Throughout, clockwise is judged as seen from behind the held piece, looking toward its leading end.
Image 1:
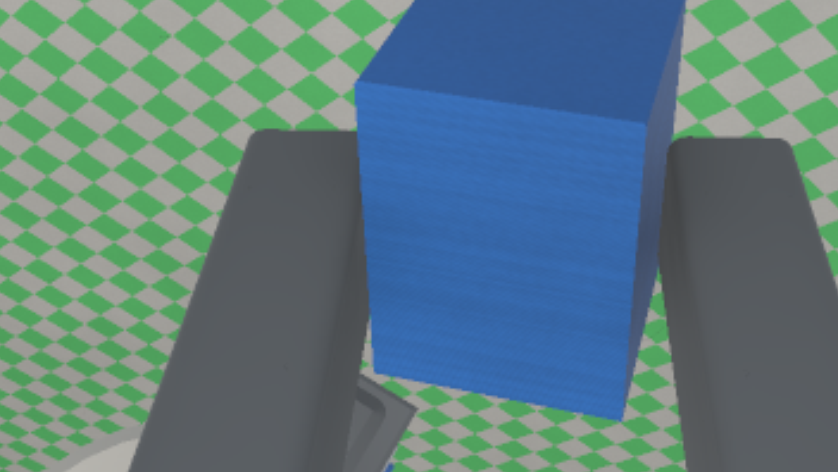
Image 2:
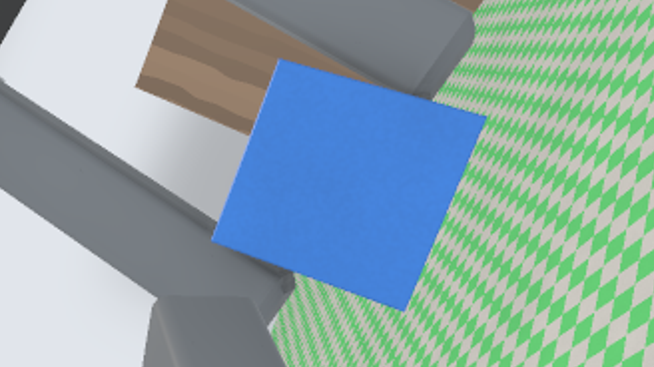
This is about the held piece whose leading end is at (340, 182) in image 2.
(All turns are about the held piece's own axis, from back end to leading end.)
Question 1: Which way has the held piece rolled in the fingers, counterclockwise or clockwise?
Clockwise
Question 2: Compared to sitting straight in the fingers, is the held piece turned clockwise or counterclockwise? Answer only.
Clockwise
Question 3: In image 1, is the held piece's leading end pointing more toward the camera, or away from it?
Away
